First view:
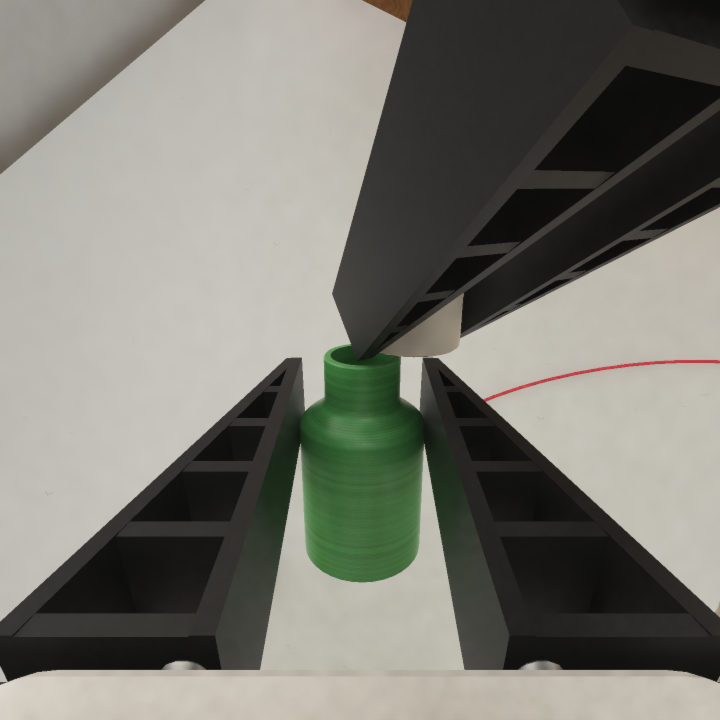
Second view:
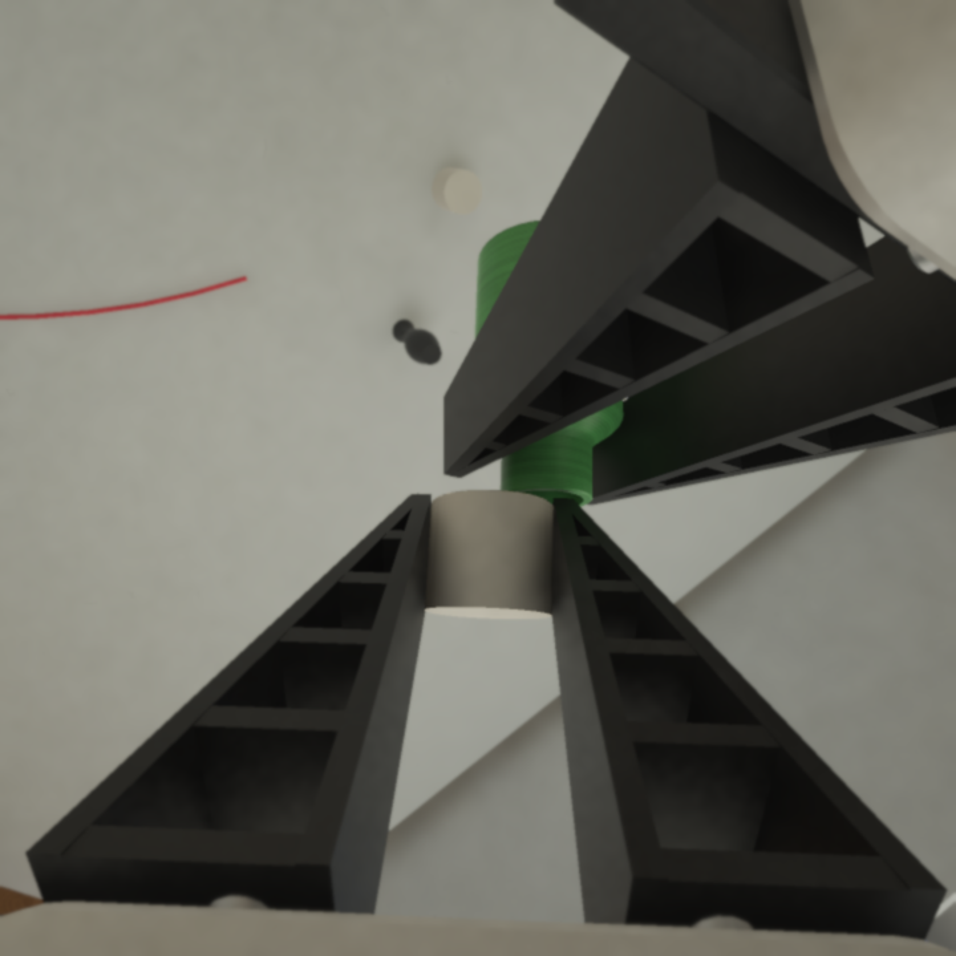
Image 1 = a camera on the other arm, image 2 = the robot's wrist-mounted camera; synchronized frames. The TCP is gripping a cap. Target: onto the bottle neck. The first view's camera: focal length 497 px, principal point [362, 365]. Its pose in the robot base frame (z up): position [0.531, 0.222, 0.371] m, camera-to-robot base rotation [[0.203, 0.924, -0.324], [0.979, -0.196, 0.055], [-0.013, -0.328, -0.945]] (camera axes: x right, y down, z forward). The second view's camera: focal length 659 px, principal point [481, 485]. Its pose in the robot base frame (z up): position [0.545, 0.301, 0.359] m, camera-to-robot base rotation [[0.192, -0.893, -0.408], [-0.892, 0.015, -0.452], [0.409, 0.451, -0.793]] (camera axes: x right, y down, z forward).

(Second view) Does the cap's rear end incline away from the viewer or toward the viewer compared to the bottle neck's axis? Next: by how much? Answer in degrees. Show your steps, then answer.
If it were straight, the cap would be seen about 76° from end-on
It's seen about 76° from end-on
Its rear end leans 76 - 76 = 0°
Answer: 0°
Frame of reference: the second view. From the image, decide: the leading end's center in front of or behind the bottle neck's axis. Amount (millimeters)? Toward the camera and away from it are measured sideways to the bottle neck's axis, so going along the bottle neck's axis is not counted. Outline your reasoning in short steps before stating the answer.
The second view: leading end at [492, 505], bottle neck at [545, 500]
The first view: leading end at [409, 341], bottle neck at [362, 354]
Let g be the gap along the axis, d the offset away from the second view's camera, and s the offset to the right in the second view
s ≈ -10.5 mm
In the second view it looks 1.1 mm out along the axis: 0.97 g + 0.25 d + 0.01 s = 1.1
In the first view it looks 11.5 mm across the axis (right is positive): -0.58 d - 0.81 s = 11.5
Solving: g = 2.6 mm, d = -5.2 mm
Answer: in front, 5.2 mm
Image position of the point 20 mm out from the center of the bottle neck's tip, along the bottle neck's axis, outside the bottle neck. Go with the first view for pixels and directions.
[362, 270]
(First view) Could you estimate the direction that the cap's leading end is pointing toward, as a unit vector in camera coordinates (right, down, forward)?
[-0.01, 0.94, 0.34]
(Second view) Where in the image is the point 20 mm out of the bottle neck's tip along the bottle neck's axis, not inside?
[545, 600]
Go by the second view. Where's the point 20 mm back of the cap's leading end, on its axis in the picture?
[488, 609]
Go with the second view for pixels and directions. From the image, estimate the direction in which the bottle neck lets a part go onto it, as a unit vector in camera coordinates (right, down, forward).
[0.03, -0.96, 0.27]
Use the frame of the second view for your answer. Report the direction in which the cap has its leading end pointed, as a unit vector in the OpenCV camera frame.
[0.04, -0.96, 0.27]
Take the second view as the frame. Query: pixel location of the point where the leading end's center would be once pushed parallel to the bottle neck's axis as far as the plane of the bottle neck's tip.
[492, 492]
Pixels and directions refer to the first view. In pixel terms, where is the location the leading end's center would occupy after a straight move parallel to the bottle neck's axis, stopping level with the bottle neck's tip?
[409, 351]
